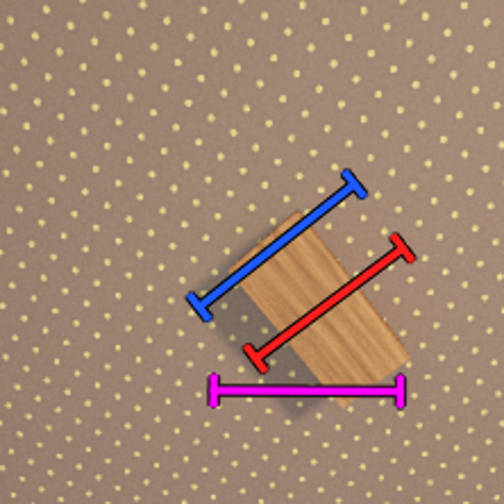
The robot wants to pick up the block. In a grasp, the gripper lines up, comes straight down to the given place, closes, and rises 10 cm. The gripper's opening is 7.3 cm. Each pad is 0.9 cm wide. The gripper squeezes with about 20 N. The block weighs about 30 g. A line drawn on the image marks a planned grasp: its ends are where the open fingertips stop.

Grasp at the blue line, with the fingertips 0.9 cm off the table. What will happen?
It's held firmly, and lifts cleanly.
